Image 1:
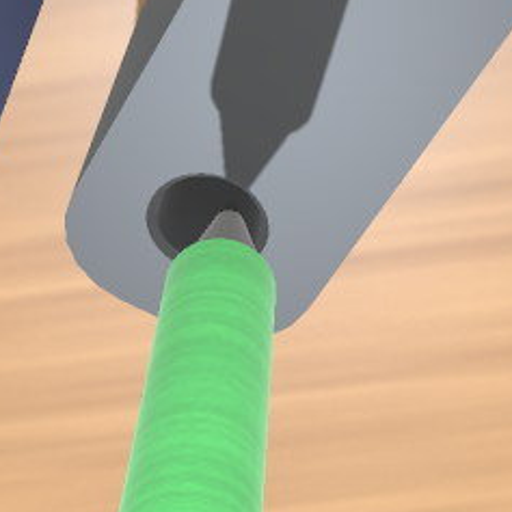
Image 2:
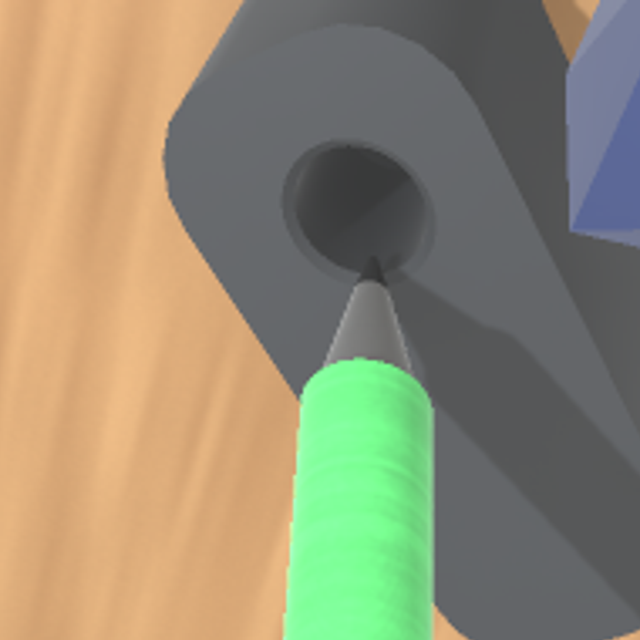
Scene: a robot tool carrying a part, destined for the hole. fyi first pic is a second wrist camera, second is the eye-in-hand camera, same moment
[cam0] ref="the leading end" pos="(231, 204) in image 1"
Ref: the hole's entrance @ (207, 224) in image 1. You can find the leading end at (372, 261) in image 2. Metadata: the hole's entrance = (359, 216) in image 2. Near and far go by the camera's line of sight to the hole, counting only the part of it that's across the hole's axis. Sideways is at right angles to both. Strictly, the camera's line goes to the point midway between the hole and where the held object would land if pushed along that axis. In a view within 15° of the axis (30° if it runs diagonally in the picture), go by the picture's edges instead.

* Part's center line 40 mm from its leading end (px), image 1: (203, 420)
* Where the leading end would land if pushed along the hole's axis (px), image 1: (232, 203)

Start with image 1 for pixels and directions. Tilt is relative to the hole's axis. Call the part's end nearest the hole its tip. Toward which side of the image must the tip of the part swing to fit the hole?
Right

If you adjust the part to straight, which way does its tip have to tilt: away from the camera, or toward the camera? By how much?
Toward the camera, 11 degrees

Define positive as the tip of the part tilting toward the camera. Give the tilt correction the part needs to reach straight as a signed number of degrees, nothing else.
11
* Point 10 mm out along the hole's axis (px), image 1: (192, 285)

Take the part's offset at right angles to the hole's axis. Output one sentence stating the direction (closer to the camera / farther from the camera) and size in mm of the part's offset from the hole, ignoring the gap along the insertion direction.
The part is 3.1 mm closer to the camera.

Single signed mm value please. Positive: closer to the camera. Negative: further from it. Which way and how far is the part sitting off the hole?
3.1
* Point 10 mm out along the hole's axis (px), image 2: (339, 274)
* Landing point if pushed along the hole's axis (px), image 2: (373, 259)
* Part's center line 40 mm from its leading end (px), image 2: (359, 637)
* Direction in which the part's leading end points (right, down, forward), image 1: [-0.12, -0.49, 0.87]
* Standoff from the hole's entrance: 0.2 mm

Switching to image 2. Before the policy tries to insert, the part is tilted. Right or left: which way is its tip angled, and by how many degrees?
Left, 9 degrees

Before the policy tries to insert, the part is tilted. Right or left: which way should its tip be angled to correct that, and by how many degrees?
Right, 9 degrees
